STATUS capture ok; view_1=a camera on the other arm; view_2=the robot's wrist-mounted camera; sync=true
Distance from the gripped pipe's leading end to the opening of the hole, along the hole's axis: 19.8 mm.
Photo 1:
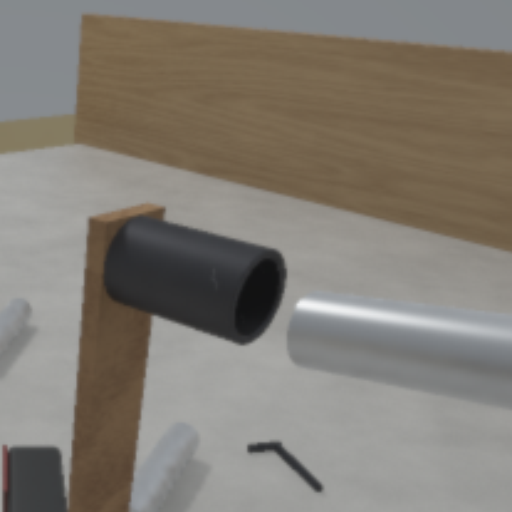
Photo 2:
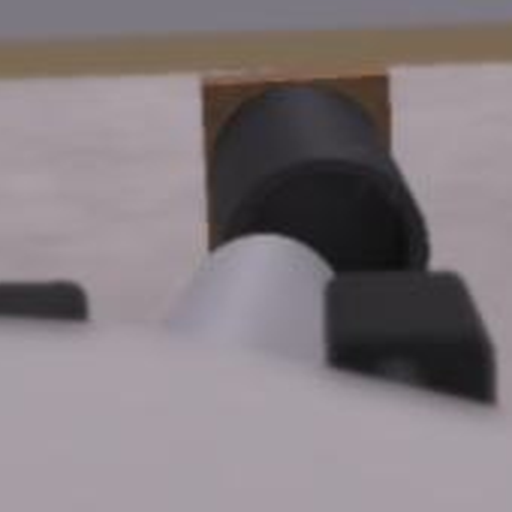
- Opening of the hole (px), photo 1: [259, 298]
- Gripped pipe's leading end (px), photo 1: [310, 329]
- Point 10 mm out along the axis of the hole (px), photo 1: [294, 309]
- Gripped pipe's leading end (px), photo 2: [264, 315]
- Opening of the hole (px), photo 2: [326, 257]
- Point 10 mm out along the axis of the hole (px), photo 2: [334, 282]
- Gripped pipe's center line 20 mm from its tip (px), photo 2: [253, 344]
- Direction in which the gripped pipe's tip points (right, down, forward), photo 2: [0.12, -0.17, 0.98]
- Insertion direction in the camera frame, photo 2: [0.00, -0.33, 0.95]
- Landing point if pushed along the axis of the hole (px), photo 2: [253, 264]
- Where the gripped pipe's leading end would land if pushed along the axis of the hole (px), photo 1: [239, 307]
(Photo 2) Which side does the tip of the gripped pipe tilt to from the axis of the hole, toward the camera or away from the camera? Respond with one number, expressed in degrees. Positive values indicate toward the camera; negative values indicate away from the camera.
-11
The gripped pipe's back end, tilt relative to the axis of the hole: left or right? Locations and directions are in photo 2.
Left
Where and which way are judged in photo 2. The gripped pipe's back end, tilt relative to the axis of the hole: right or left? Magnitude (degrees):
Left, 4°
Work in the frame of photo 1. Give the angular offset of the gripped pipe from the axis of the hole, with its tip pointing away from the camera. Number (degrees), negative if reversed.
9
